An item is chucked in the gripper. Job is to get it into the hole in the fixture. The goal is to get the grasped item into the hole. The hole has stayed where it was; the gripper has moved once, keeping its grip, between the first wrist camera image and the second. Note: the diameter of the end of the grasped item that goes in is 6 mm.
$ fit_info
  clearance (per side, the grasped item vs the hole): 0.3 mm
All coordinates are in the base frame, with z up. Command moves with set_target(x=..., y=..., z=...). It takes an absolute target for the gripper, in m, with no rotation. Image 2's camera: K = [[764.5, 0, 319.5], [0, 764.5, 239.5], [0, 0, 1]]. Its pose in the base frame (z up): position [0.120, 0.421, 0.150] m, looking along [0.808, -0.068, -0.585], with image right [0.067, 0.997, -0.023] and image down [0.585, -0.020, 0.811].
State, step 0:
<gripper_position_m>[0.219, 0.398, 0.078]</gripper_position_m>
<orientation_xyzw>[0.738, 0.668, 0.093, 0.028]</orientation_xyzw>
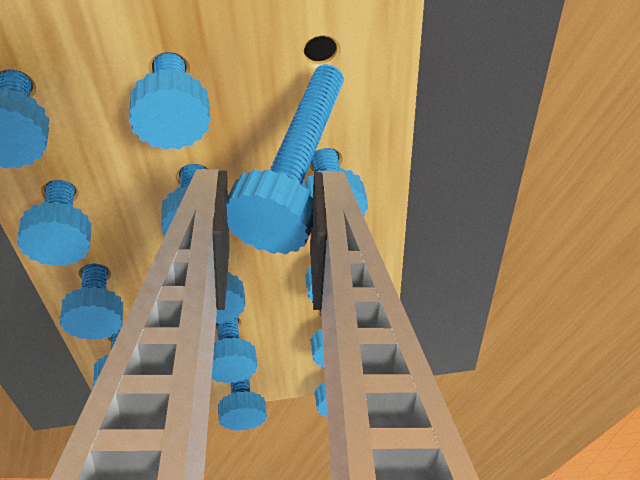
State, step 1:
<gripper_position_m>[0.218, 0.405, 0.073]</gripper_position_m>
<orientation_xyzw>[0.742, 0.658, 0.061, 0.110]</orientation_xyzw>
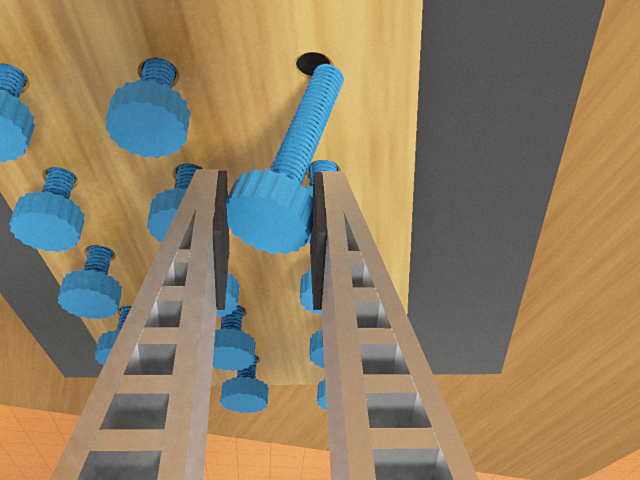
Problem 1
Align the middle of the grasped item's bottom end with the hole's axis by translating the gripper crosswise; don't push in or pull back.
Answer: set_target(x=0.218, y=0.402, z=0.073)

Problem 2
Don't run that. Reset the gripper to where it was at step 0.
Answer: set_target(x=0.219, y=0.398, z=0.078)

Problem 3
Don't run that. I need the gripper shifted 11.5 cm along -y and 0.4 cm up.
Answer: set_target(x=0.218, y=0.290, z=0.077)
